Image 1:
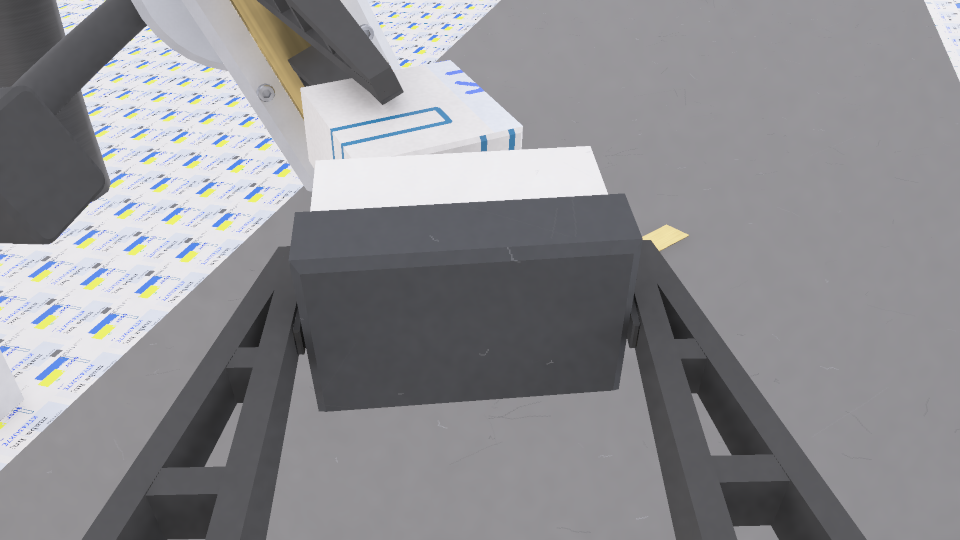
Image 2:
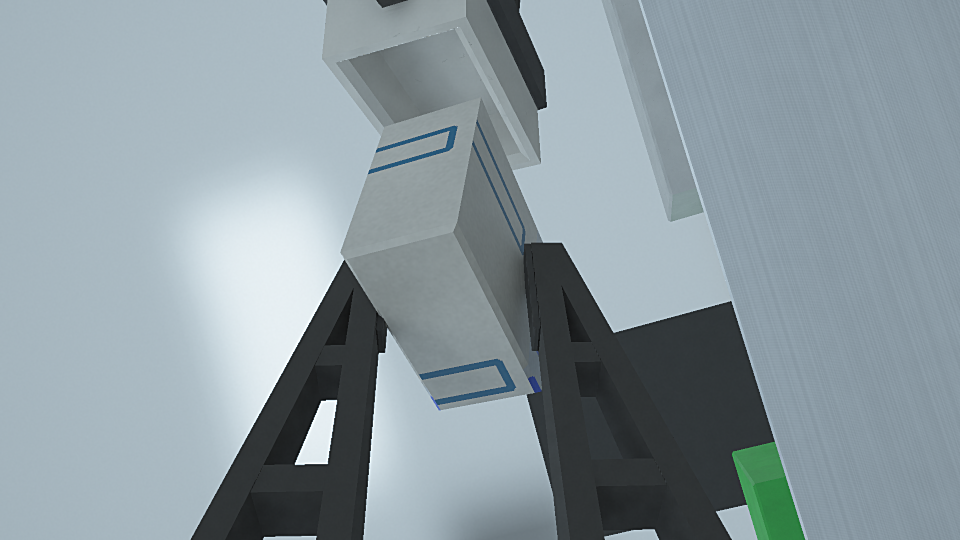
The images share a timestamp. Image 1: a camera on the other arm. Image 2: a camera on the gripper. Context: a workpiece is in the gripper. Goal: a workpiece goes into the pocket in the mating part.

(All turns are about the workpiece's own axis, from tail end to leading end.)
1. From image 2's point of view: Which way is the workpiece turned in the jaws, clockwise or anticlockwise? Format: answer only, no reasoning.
anticlockwise
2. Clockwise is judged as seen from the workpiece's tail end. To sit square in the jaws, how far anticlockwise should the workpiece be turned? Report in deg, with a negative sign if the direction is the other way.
-22
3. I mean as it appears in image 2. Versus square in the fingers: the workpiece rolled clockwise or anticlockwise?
anticlockwise
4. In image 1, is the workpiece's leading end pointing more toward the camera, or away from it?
toward
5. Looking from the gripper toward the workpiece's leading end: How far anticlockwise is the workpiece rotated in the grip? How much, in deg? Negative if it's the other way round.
+22
